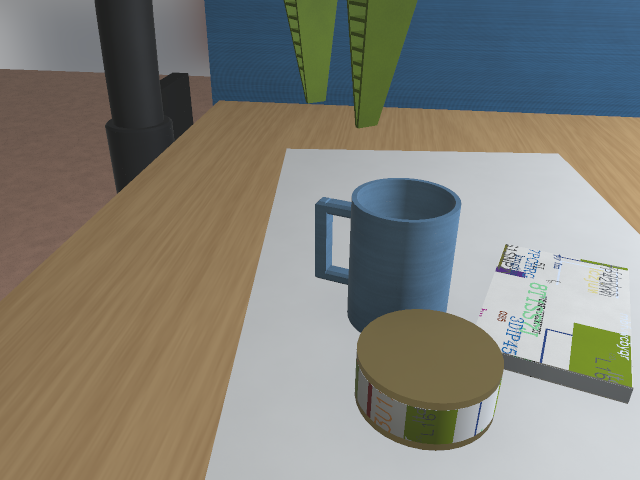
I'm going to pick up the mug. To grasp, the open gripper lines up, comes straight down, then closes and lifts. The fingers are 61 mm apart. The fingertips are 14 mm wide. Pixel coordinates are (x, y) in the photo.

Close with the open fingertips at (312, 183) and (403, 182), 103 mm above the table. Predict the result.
The fingers miss it, and close on air.
